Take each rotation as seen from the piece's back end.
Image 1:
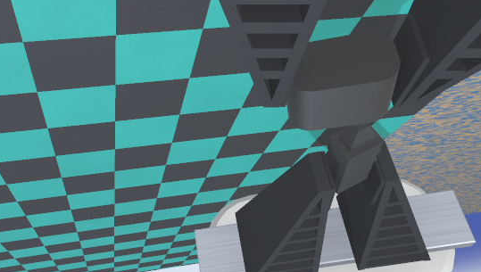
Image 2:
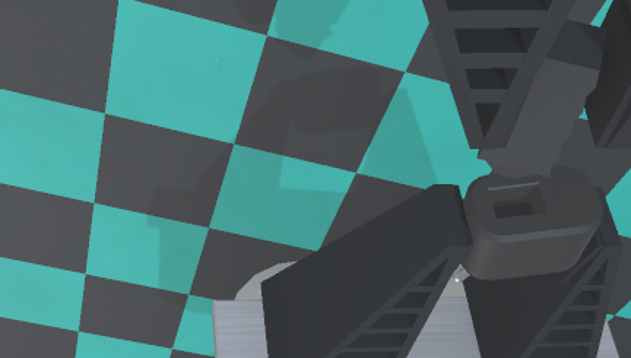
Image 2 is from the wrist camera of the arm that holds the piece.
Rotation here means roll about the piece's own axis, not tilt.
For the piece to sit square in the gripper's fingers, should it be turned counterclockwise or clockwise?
counterclockwise
